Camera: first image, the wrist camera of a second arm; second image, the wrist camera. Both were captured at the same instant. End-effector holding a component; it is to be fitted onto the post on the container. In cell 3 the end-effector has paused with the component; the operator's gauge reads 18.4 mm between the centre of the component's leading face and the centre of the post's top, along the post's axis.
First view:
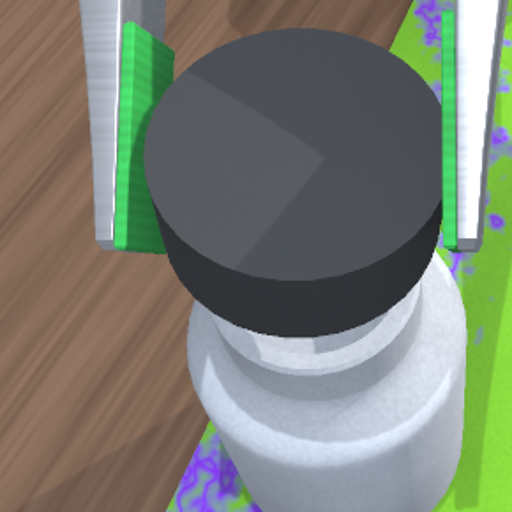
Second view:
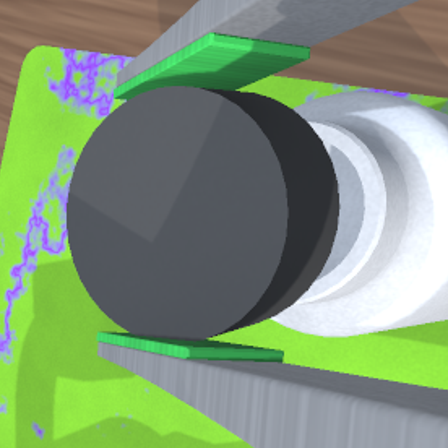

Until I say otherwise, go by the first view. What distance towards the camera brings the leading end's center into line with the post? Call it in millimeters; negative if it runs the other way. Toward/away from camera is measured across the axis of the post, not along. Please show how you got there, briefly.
The first view: leading end at (302, 210), post at (313, 271)
The second view: leading end at (218, 213), post at (283, 213)
Let g be the gap along the axis, d the offset away from the first view's camera, and s the offset to the right in the first view
s ≈ 0.3 mm
In the first view it looks 7.9 mm out along the axis: 0.49 g + 0.87 d = 7.9
In the second view it looks 9.0 mm out along the axis: 0.44 g - 0.82 d - 0.36 s = 9.0
Solving: g = 18.4 mm, d = -1.3 mm
Final answer: -1.3
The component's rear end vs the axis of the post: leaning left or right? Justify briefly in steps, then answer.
Leading end at (302, 210)
10 mm back along its center line: (300, 166)
If it were straight, that would be at (292, 166)
The difference has a component of 7.5 px right
At about 8.36 px/mm, that's 7.5 / 8.36 = 0.9 mm
Its rear end leans asin(0.9 / 10) = 5° that way, so its leading end points left
Final answer: Right
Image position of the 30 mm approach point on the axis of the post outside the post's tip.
(286, 151)
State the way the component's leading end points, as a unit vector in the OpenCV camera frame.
[-0.03, 0.58, 0.82]
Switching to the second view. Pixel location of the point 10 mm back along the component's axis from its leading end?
(182, 217)
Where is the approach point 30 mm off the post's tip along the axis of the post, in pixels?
(182, 205)
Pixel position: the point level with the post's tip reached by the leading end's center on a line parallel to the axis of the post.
(276, 217)
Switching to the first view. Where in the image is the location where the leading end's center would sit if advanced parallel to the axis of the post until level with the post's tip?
(316, 278)
